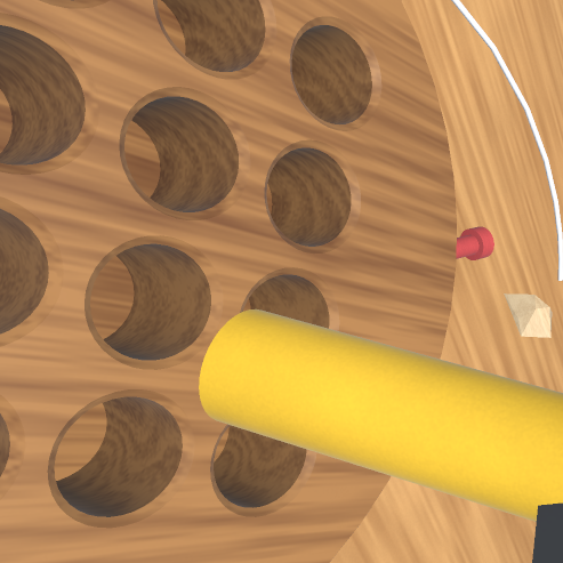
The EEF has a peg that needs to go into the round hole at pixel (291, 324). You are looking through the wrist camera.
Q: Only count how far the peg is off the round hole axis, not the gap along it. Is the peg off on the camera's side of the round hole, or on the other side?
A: the camera's side
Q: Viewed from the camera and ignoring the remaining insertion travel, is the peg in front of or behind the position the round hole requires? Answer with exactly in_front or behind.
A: in_front
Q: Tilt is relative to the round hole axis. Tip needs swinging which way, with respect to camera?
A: Away from the camera.
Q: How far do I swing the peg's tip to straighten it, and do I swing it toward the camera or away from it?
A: 22.3°, away from the camera
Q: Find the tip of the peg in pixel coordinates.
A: [242, 365]
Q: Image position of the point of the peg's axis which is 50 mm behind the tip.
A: [458, 429]
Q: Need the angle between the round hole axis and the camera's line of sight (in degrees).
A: 35.1 degrees
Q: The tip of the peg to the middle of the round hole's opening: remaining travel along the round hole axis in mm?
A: 15.6 mm
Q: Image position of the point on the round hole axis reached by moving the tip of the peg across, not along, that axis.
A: [332, 329]
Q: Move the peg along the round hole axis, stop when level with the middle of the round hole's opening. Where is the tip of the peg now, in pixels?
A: [202, 358]
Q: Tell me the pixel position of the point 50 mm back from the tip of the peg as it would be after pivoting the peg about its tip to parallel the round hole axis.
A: [407, 395]
